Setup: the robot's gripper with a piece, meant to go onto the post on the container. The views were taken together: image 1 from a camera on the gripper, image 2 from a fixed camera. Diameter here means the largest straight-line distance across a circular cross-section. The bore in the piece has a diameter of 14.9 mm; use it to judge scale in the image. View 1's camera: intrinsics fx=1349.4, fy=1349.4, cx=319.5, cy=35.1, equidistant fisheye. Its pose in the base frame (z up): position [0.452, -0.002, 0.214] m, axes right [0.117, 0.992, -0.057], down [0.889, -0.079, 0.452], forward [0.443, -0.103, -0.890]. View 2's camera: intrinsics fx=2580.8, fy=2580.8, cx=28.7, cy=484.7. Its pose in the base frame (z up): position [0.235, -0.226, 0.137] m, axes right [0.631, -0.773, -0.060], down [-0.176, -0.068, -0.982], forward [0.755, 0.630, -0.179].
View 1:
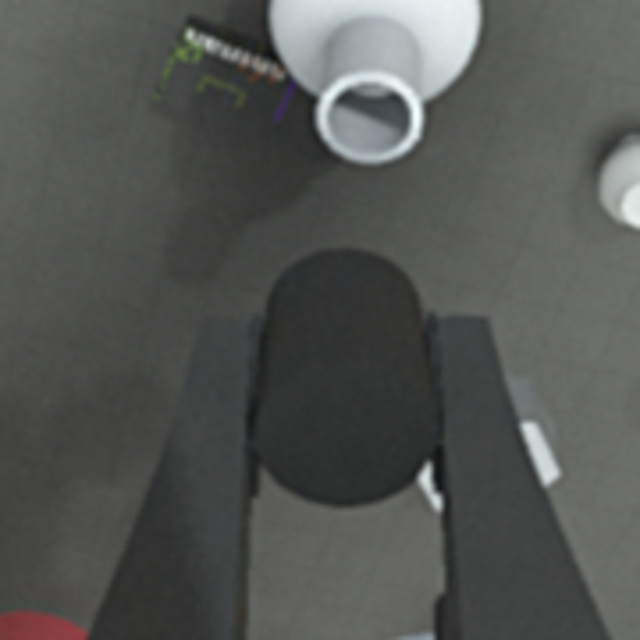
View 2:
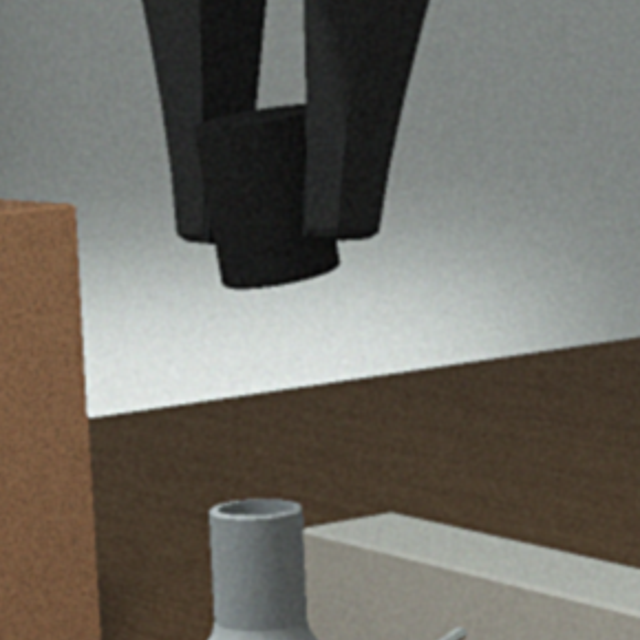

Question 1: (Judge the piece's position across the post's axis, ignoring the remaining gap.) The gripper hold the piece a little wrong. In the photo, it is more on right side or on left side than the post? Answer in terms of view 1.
Left side

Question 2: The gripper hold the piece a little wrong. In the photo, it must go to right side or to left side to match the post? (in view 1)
Right side
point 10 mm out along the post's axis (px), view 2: (252, 440)
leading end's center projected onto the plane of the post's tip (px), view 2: (291, 502)
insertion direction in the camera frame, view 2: [0.06, 0.98, 0.18]

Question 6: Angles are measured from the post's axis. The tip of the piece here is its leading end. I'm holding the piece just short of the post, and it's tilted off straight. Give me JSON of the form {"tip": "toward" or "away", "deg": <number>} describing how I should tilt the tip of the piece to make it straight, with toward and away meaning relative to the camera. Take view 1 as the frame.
{"tip": "toward", "deg": 8}
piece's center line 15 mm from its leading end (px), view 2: (263, 173)

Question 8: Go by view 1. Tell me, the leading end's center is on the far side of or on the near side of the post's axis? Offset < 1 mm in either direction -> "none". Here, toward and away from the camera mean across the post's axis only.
far side
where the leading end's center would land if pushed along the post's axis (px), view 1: (354, 155)
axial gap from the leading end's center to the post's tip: 33.6 mm
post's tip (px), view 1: (370, 119)
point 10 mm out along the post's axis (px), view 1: (368, 160)
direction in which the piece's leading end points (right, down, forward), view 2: [0.19, 0.95, 0.24]
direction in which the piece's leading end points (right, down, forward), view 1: [0.01, -0.32, 0.95]
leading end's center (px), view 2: (281, 275)
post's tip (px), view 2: (255, 508)
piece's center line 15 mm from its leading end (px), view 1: (344, 391)

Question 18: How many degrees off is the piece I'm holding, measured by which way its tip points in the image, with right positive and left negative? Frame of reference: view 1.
-2°

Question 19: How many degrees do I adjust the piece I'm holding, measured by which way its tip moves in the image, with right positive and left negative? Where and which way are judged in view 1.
2°
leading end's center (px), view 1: (343, 315)

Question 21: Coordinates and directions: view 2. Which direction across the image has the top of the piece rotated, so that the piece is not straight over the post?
Left

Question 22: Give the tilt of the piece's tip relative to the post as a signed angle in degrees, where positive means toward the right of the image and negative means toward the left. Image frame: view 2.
+7°

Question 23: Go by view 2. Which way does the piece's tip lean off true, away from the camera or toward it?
Away
